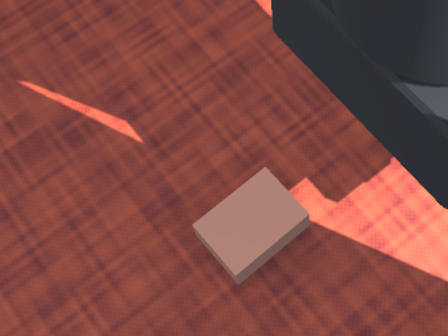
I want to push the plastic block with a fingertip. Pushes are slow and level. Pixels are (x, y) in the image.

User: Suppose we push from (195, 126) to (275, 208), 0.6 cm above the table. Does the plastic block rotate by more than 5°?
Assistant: Yes
